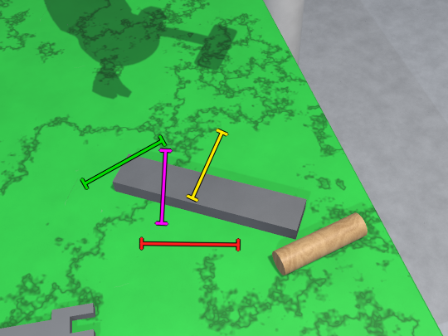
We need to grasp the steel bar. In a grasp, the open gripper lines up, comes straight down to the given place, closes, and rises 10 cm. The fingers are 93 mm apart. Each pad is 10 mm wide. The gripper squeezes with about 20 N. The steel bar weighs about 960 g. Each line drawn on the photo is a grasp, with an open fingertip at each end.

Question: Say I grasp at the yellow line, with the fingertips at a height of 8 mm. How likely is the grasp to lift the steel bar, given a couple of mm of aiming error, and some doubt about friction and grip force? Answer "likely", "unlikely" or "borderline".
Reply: unlikely
